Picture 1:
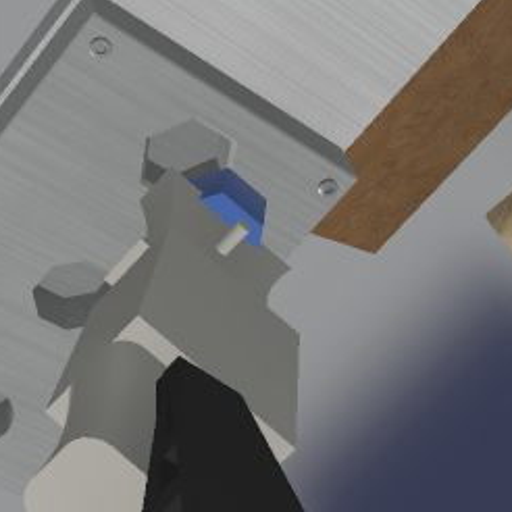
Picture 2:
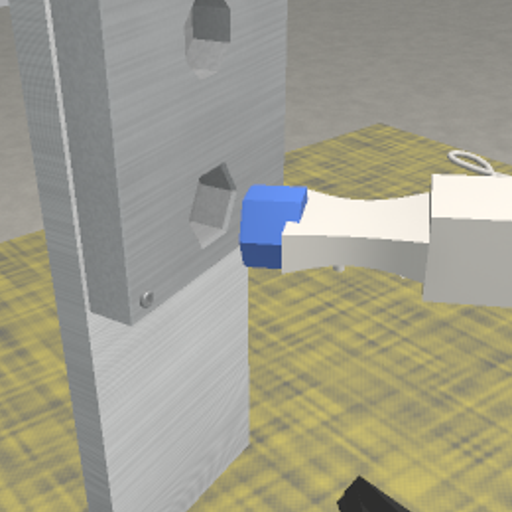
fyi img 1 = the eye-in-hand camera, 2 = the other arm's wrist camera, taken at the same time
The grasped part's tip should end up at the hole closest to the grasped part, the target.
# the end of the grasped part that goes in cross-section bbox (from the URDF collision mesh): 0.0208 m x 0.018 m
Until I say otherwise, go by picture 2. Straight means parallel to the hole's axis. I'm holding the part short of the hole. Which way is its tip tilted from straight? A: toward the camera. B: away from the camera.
A
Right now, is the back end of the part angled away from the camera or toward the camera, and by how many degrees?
Away from the camera, 18 degrees
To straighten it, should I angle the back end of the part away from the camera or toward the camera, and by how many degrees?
Toward the camera, 18 degrees
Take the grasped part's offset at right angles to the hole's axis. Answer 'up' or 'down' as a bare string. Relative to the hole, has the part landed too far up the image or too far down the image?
down
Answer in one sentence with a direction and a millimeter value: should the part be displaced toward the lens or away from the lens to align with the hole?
It should be displaced 5.1 mm away from the lens.
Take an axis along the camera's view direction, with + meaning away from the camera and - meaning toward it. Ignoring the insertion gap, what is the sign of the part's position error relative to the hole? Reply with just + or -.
-
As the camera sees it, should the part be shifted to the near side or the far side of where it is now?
the far side
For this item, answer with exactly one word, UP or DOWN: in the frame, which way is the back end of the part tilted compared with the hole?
UP
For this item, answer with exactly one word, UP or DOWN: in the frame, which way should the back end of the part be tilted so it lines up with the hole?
DOWN
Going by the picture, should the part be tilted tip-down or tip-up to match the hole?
tip-up
